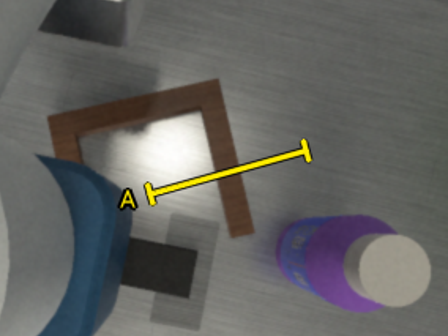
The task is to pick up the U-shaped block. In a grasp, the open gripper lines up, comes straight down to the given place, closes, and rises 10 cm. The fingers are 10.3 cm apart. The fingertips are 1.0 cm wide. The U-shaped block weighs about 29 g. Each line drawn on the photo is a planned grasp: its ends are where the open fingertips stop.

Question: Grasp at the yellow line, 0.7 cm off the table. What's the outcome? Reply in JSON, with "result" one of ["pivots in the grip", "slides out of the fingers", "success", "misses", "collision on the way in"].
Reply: {"result": "success"}
